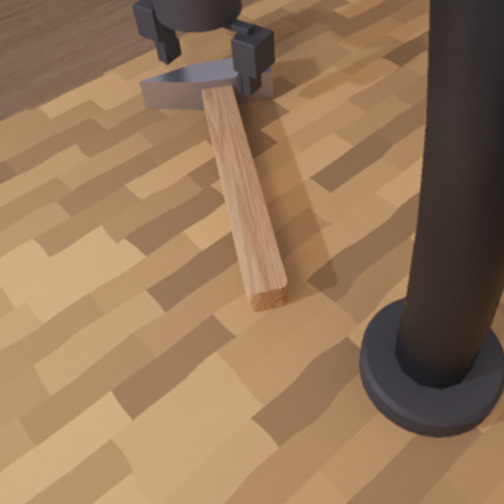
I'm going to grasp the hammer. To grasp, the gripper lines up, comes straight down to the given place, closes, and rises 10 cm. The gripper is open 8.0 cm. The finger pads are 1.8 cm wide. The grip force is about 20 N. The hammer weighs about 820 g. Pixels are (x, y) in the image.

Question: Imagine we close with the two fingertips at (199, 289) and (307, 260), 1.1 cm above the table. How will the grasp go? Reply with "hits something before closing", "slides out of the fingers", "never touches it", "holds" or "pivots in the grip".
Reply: pivots in the grip
